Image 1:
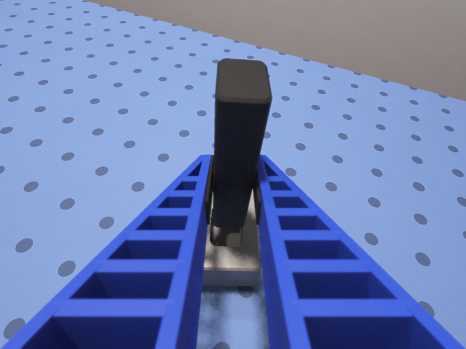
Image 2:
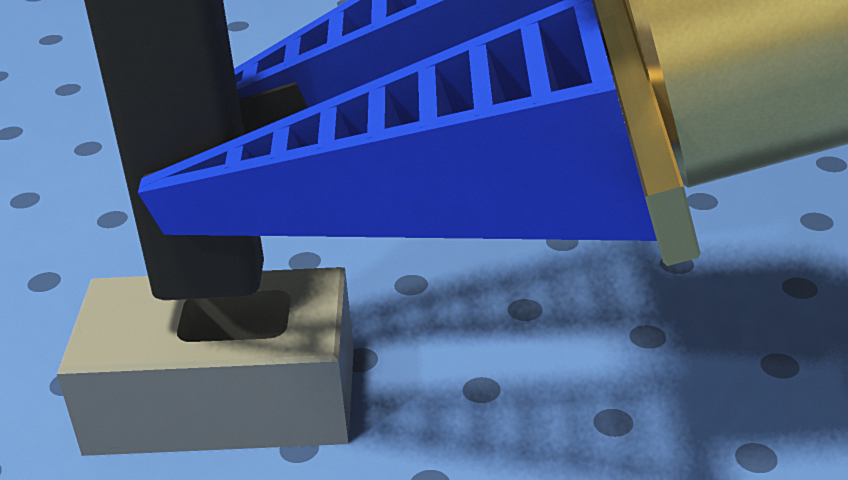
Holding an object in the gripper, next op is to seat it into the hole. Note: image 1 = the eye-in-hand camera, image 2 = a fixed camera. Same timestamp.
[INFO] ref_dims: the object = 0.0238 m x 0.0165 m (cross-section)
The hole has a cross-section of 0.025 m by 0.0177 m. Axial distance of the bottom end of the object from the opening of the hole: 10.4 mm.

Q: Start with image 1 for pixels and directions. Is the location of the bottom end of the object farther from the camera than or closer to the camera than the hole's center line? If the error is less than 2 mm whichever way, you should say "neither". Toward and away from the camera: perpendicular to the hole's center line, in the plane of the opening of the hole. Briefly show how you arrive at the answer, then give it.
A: Image 1: bottom at [228, 208], hole at [226, 225]
Image 2: bottom at [209, 278], hole at [234, 315]
Let g be the gap along the axis, d the offset away from image 1's camera, and s the offset to the right in image 1
s ≈ 0.3 mm
In image 1 it looks 8.7 mm out along the axis: 0.47 g + 0.88 d = 8.7
In image 2 it looks 9.2 mm out along the axis: 0.79 g + 0.19 d + 0.58 s = 9.2
Solving: g = 10.4 mm, d = 4.3 mm
So: farther

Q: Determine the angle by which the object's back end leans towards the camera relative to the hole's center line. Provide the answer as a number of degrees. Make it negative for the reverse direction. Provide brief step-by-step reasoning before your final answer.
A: Bottom at [228, 208]
50 mm back along its center line: [236, 139]
If it were straight, that would be at [236, 139]
The difference has a component of 0.0 px closer to the camera
At about 1.79 px/mm, that's 0.0 / 1.79 = 0.0 mm
Its back end leans asin(0.0 / 50) = 0° that way
So: 0
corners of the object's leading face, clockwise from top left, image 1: [216, 191], [242, 192], [243, 227], [214, 226]
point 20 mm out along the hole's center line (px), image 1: [228, 205]
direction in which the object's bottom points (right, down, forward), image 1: [-0.07, 0.63, 0.77]
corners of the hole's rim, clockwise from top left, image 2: [186, 294], [292, 289], [285, 337], [174, 342]
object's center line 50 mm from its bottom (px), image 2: [171, 79]
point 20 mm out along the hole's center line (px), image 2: [221, 244]
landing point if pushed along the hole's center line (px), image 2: [216, 314]
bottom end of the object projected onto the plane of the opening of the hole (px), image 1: [227, 218]

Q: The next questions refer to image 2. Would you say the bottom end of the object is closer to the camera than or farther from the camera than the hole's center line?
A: farther

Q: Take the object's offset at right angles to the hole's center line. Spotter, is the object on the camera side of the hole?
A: No
